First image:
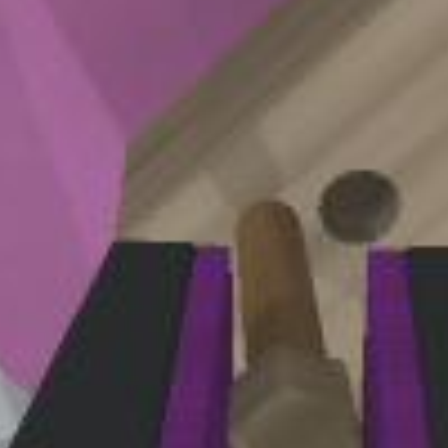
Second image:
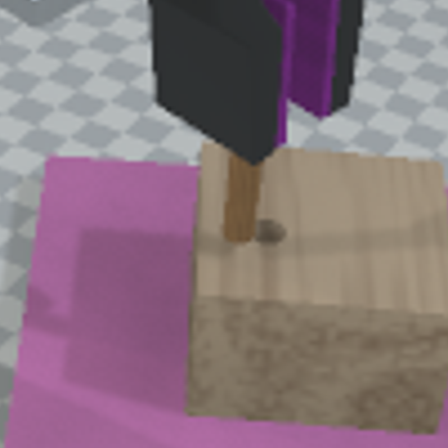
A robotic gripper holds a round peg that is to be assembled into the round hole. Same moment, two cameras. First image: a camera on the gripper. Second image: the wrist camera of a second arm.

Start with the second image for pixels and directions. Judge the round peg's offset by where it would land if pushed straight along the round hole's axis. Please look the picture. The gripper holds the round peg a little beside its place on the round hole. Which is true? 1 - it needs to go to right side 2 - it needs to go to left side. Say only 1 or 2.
1

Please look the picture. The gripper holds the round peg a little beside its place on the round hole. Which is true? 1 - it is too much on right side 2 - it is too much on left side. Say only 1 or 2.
2

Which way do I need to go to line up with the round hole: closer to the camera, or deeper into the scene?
Deeper into the scene.

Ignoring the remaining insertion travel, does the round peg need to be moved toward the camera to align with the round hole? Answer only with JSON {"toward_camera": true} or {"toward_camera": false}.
{"toward_camera": false}

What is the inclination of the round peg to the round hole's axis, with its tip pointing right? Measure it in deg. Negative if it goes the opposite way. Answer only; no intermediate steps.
0
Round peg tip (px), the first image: [268, 230]
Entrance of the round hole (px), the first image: [359, 207]
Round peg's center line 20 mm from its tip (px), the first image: [283, 341]
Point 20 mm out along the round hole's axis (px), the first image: [391, 309]
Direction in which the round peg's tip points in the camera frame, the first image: [-0.06, -0.47, 0.88]
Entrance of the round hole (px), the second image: [267, 231]
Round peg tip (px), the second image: [238, 233]
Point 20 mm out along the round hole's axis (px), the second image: [277, 142]
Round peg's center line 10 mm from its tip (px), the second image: [243, 188]
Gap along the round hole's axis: 0.0041 m
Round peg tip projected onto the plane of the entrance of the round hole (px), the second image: [236, 251]
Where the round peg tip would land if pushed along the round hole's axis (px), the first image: [266, 212]
